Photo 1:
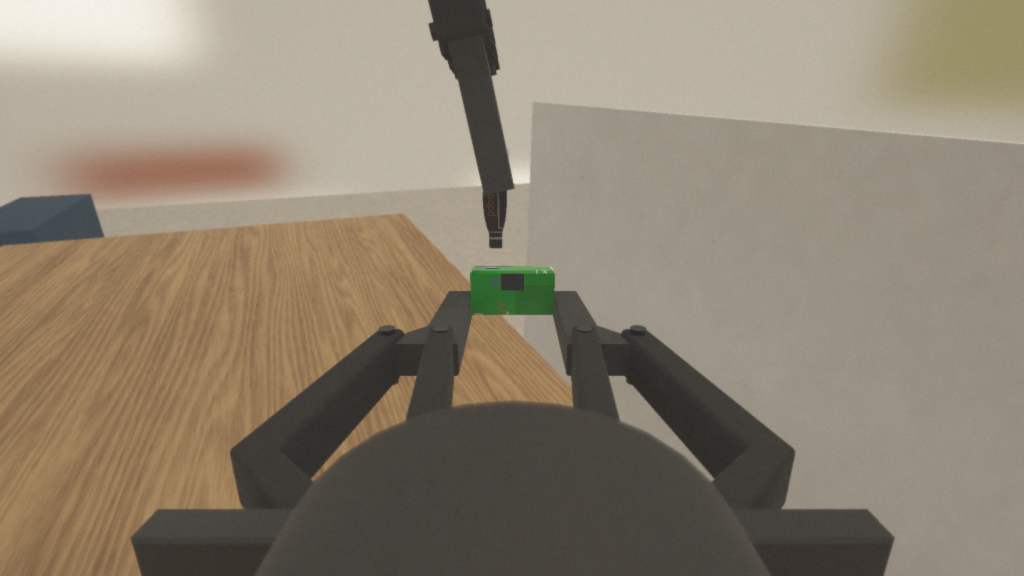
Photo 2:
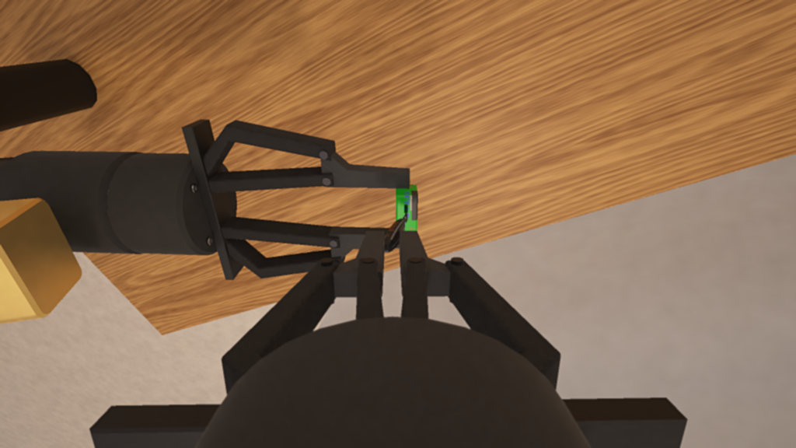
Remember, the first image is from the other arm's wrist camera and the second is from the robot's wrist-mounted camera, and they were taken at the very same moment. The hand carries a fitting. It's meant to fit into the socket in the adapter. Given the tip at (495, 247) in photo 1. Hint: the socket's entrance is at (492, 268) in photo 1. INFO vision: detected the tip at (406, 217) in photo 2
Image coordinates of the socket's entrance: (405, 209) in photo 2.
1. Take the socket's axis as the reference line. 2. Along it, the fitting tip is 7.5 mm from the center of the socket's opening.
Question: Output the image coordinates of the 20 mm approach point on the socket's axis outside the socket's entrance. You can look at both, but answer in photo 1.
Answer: (492, 212)

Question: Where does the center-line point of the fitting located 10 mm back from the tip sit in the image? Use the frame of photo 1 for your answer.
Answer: (495, 222)

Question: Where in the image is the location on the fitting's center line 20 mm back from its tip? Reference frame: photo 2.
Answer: (394, 235)

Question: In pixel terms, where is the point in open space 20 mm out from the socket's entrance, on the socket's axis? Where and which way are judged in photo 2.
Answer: (407, 227)

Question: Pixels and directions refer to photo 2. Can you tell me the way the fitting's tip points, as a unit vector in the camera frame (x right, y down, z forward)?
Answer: [0.31, -0.46, 0.83]

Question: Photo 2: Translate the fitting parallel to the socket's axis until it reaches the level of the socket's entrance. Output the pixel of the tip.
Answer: (405, 210)

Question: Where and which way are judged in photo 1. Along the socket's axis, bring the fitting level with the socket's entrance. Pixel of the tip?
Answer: (496, 268)

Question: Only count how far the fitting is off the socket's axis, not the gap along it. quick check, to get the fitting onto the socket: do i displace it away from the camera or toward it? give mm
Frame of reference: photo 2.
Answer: toward the camera, 1.1 mm

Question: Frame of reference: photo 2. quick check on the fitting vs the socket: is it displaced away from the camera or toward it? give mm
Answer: away from the camera, 1.1 mm

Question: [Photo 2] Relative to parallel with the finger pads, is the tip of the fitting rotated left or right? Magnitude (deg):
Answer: 19.1° right

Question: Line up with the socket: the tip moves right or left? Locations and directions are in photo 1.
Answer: left
